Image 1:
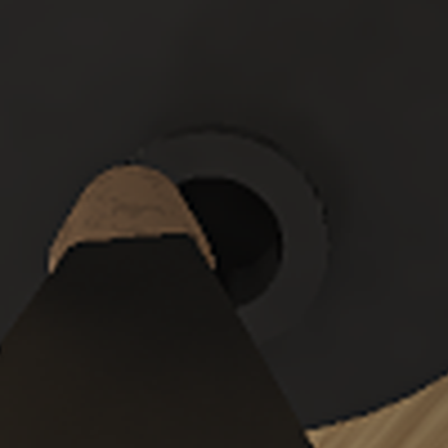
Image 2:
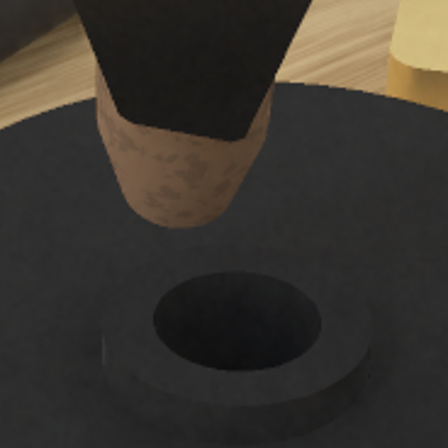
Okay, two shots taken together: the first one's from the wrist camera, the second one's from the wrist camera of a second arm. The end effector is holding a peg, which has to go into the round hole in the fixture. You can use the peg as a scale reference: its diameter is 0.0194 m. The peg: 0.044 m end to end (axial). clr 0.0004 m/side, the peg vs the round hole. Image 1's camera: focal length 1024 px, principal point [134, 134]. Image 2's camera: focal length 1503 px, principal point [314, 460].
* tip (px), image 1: [131, 210]
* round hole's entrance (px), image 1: [211, 245]
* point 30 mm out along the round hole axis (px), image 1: [193, 332]
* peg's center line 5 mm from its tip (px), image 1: [131, 233]
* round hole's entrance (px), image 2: [237, 319]
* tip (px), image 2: [177, 183]
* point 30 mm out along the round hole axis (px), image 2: [244, 92]
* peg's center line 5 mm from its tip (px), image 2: [179, 155]
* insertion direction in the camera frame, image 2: [-0.06, 0.75, 0.66]
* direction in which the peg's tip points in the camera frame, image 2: [-0.13, 0.50, 0.86]
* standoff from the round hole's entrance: 12.2 mm
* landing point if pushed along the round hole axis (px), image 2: [177, 268]
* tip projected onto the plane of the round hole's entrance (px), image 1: [144, 184]
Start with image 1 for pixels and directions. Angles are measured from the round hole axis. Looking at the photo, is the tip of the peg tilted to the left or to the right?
To the left.
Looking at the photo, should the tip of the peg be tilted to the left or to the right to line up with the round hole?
To the right.
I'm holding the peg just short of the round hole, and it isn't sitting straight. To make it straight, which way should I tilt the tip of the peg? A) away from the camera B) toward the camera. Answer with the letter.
A
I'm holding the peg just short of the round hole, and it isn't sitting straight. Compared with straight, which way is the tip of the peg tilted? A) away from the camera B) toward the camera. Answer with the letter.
B
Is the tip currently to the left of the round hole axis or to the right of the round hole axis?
left
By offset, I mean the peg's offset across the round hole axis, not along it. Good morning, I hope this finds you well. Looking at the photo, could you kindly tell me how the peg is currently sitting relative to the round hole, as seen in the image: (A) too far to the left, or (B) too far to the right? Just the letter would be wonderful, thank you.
A
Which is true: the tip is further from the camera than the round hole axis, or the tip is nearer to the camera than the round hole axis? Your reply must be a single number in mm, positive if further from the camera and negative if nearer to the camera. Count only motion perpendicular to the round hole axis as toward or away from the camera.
-5.4
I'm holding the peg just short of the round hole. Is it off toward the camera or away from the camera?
It's off toward the camera.
